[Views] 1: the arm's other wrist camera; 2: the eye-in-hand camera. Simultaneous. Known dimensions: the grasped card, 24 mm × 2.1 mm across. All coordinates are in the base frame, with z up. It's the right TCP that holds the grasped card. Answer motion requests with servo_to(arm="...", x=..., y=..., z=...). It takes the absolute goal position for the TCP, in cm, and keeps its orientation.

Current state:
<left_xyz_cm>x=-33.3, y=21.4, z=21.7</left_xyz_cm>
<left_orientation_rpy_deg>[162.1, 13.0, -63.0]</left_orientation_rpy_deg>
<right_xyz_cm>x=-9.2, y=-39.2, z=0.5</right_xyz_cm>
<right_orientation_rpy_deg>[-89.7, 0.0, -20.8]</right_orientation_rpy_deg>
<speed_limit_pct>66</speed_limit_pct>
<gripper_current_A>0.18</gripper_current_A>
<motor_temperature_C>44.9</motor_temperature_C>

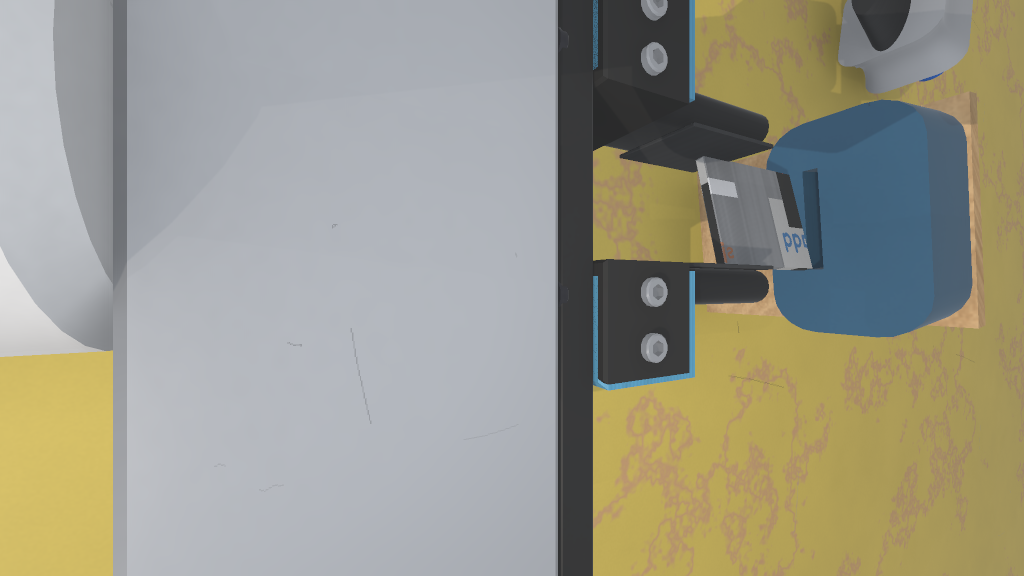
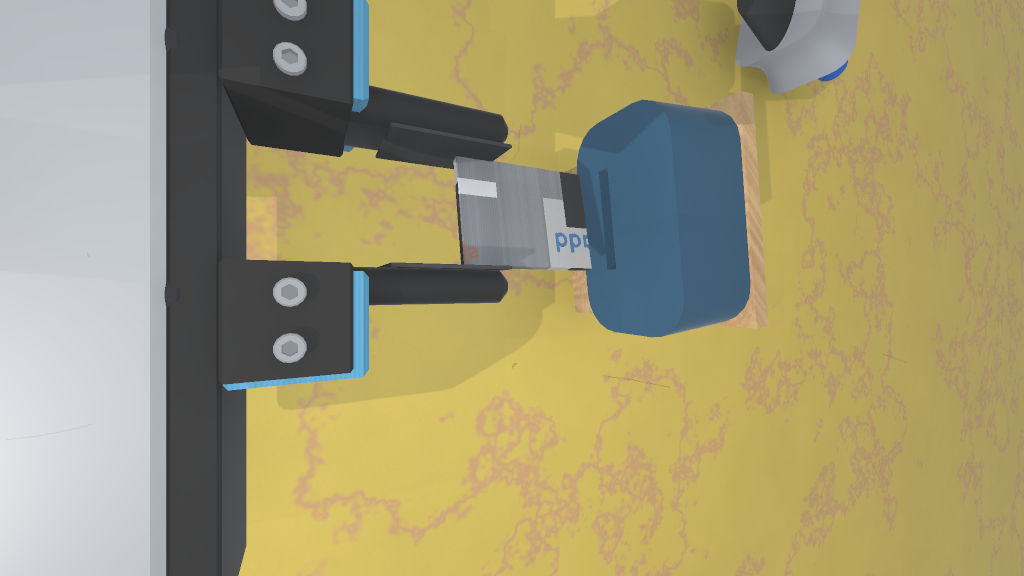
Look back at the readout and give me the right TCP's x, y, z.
x=-9.2, y=-39.2, z=0.5

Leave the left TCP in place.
servo_to(arm="left", x=-33.3, y=21.4, z=21.7)
